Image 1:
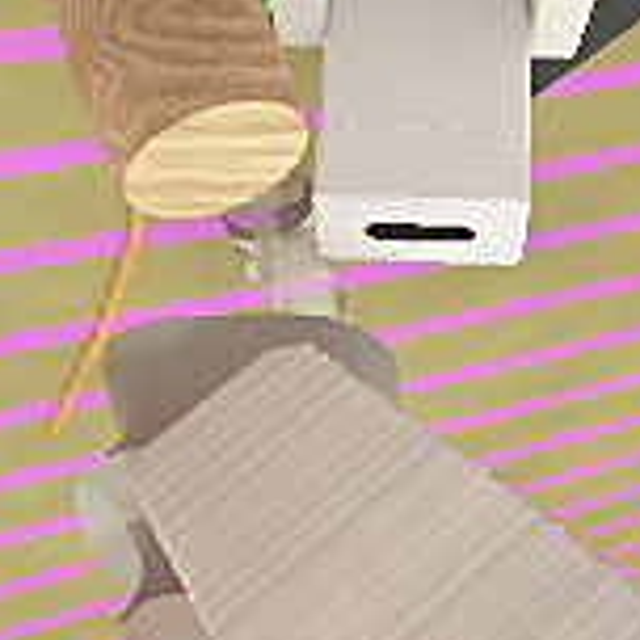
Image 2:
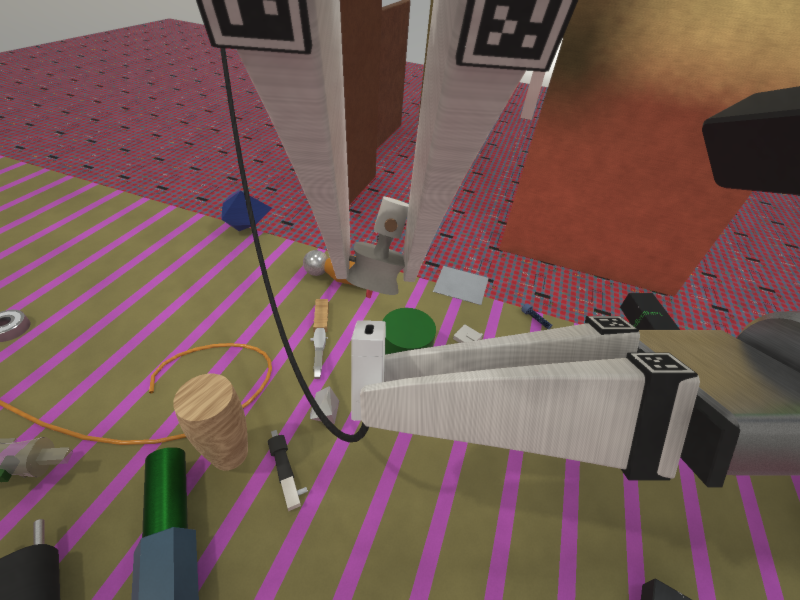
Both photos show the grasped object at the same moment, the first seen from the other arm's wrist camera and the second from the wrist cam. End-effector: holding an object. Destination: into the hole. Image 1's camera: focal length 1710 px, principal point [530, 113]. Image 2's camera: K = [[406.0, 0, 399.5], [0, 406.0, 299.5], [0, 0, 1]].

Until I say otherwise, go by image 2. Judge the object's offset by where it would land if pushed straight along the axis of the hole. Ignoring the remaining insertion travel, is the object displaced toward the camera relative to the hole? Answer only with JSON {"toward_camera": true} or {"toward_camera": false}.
{"toward_camera": false}
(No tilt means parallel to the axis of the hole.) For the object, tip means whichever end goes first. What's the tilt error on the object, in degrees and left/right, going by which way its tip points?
15° left
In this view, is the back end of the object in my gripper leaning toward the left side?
No
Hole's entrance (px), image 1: [419, 233]
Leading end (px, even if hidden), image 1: [262, 340]
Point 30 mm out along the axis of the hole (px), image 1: [405, 549]
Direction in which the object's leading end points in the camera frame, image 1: [-0.02, -0.70, 0.72]
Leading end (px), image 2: [368, 294]
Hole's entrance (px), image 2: [369, 329]
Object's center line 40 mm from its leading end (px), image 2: [394, 206]
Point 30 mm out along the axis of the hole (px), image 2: [370, 259]
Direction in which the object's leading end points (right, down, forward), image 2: [-0.30, 0.90, 0.32]
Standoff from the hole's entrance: 10.7 mm
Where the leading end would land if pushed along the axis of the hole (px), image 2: [368, 316]
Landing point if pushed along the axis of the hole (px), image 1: [272, 235]
